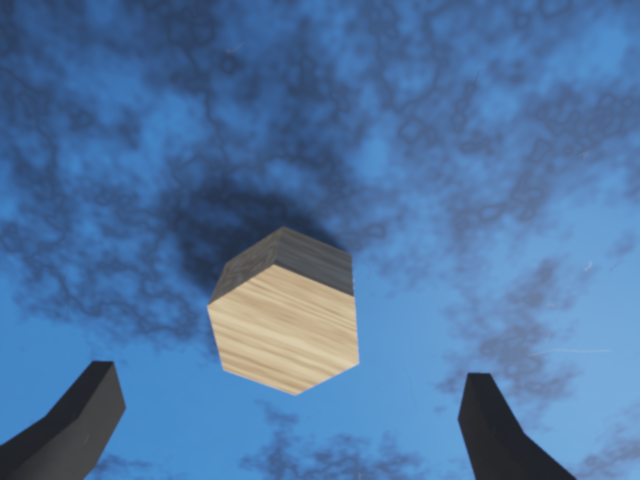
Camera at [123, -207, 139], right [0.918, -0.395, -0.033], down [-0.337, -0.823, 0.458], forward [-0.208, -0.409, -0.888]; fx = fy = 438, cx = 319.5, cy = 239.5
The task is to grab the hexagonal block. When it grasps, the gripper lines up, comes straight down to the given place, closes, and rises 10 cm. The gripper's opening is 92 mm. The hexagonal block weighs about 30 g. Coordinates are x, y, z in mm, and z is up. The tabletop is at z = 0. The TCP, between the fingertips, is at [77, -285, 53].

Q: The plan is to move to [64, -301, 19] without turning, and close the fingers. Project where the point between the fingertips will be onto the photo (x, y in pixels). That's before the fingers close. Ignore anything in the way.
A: [283, 360]

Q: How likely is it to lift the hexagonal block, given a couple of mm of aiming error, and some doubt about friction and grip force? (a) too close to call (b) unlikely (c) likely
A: a

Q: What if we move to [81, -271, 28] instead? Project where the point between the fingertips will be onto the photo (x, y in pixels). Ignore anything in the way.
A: [287, 294]

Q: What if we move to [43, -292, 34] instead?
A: [209, 388]

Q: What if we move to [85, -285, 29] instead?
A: [319, 325]

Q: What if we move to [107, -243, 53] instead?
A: [330, 224]
